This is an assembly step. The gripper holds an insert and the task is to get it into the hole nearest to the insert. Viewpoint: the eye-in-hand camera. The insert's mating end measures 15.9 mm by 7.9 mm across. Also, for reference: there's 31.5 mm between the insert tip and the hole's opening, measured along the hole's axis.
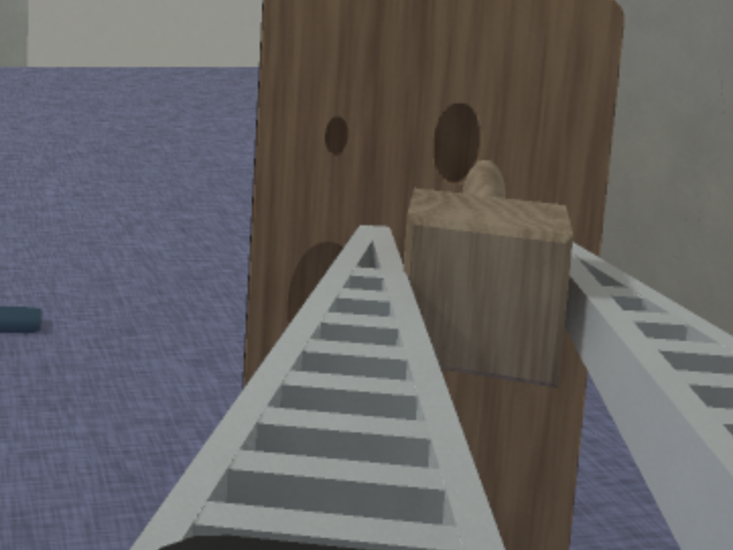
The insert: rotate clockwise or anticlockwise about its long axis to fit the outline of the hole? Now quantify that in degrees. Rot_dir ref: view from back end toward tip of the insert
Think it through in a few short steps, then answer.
Across its tip, its midline runs from [465, 197] to [500, 201]
Matched to the hole, that would run from [465, 197] to [500, 201]
So it's rolled about 0°
Answer: 0°
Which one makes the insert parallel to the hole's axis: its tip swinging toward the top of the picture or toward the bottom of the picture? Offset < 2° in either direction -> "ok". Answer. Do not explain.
ok
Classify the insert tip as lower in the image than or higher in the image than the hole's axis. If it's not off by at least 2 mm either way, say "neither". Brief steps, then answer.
Tip at [483, 199], hole at [457, 143]
Gap along the axis ≈ 31.5 mm
Pushed straight in, it lands at [456, 158]
Its miss has a component of 14.3 px toward the bottom of the picture
Scale that way ≈ 4.47 px/mm
Offset = 14.3 / 4.47 = 3.2 mm
Answer: lower
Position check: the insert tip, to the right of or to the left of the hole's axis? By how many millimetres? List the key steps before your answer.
Tip at [483, 199], hole at [457, 143]
Gap along the axis ≈ 31.5 mm
Pushed straight in, it lands at [456, 158]
Its miss has a component of 0.2 px to the left
Scale that way ≈ 4.71 px/mm
Offset = 0.2 / 4.71 = 0.0 mm
Answer: 0.0 mm
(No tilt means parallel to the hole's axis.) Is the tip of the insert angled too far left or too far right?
Too far right
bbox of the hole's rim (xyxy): [433, 103, 481, 183]
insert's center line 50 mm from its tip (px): [482, 289]
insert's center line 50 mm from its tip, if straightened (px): [548, 300]
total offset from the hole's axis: 3.2 mm
